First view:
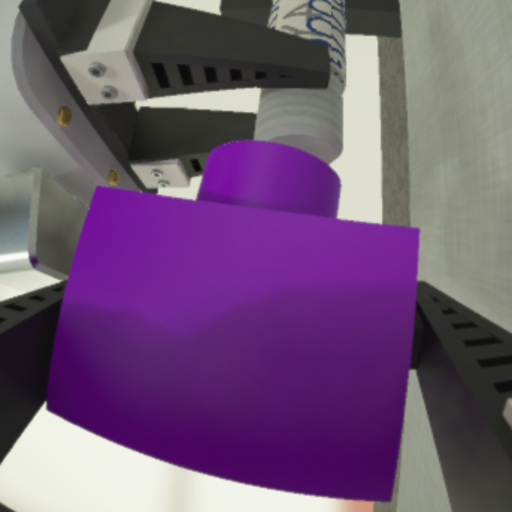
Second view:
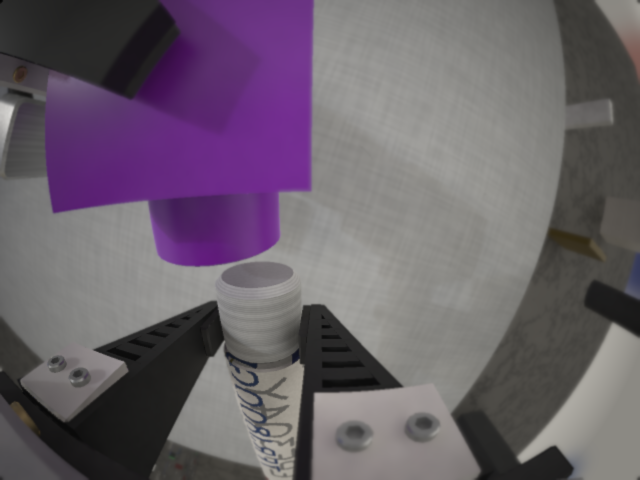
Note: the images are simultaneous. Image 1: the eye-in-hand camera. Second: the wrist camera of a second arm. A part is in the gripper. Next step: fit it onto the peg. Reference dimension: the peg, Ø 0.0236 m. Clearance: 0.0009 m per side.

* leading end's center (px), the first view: x=273, y=176
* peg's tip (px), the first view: x=297, y=154
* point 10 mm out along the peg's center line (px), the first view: x=295, y=190
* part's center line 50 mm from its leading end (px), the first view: x=232, y=405
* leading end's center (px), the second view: x=218, y=239
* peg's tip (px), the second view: x=257, y=272
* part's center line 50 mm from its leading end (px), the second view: x=214, y=34
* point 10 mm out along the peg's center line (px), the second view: x=254, y=236
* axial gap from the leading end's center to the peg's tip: 10 mm
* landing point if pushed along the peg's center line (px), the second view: x=222, y=279
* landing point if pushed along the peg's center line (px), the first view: x=277, y=136
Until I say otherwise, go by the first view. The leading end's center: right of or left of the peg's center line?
left
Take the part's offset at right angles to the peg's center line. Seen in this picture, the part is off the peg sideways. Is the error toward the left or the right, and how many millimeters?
Toward the left, 5 mm
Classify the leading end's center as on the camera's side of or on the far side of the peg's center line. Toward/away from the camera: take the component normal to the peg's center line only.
camera's side
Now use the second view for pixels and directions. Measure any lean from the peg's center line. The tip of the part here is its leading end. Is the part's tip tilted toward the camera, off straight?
No.
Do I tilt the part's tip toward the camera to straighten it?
Yes.
